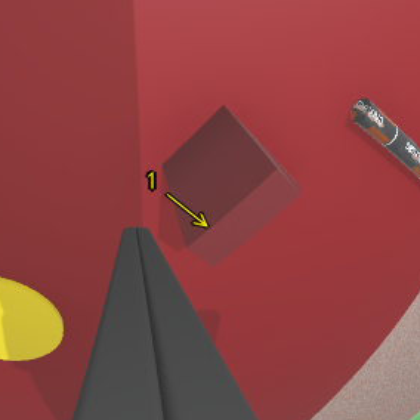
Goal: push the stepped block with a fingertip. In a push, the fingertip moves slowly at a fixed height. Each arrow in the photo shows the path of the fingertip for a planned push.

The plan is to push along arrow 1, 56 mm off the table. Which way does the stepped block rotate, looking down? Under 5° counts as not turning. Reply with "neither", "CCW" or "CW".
CCW
